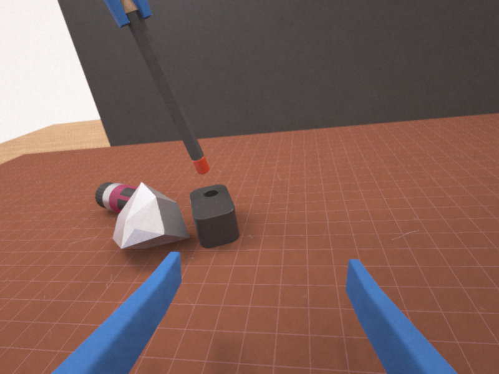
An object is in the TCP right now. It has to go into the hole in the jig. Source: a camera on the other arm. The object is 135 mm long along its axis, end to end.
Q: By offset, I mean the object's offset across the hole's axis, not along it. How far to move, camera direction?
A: 8.9 mm toward the camera.
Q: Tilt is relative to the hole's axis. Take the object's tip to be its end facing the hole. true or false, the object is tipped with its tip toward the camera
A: false
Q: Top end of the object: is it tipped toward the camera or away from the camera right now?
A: toward
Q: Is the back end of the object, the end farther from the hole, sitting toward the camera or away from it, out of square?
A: Toward the camera
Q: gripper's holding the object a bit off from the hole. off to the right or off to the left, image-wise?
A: to the left
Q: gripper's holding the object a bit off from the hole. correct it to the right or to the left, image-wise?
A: to the right
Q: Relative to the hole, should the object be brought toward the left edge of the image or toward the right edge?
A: It should be brought toward the right edge.
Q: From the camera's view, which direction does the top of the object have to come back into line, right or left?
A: Right
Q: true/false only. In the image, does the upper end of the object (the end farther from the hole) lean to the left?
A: true
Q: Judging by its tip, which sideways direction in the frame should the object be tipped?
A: Left
